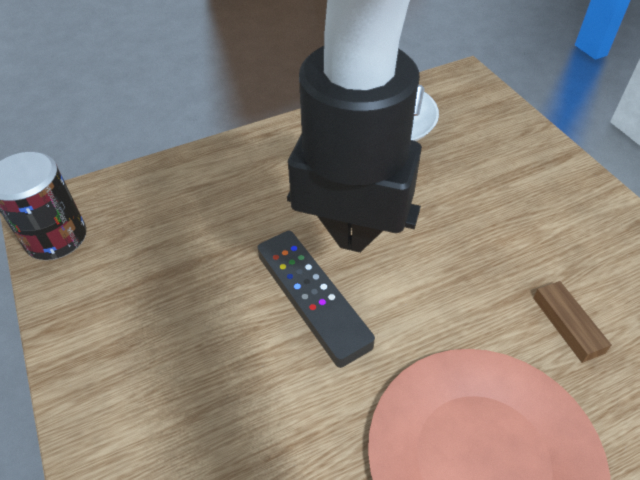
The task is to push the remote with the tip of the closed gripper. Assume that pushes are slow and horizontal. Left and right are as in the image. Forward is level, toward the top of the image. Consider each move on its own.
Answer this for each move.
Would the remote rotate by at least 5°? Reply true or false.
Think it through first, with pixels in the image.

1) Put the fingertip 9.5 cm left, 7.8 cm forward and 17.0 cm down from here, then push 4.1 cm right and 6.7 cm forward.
Center of mass: [312, 294]
Path: [257, 291] to [296, 244]
Looking along the push, its line passes 5.4 cm left of the center of mass.
Pushing on the left turns it clockwise.
Answer: true

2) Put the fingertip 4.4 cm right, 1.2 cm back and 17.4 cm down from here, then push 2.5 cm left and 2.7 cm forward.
Center of mass: [312, 294]
Path: [390, 365] to [364, 342]
Looking along the push, its line passes 0.1 cm right of the center of mass.
That leaves almost no lever to turn it.
Answer: false

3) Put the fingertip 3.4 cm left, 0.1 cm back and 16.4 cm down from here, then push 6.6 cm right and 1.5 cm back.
Center of mass: [312, 294]
Path: [312, 351] to [379, 365]
Looking along the push, its line passes 7.2 cm right of the center of mass.
Pushing on the right turns it counterclockwise.
Answer: true

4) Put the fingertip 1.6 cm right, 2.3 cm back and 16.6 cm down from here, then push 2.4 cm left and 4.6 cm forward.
Center of mass: [312, 294]
Path: [362, 371] to [337, 331]
The line of the push goes through the center of mass.
That leaves almost no lever to turn it.
Answer: false
